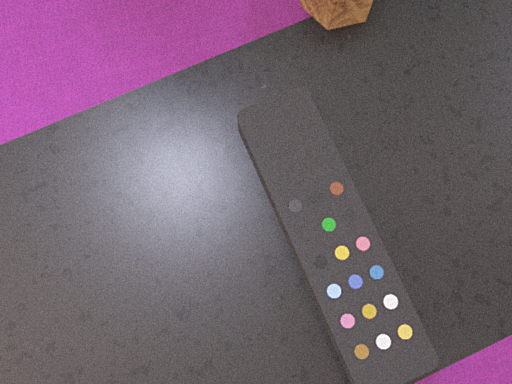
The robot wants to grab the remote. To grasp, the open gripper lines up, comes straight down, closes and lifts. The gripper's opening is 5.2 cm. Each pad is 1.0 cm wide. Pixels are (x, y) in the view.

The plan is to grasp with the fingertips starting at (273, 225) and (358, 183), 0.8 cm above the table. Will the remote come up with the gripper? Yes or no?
Yes
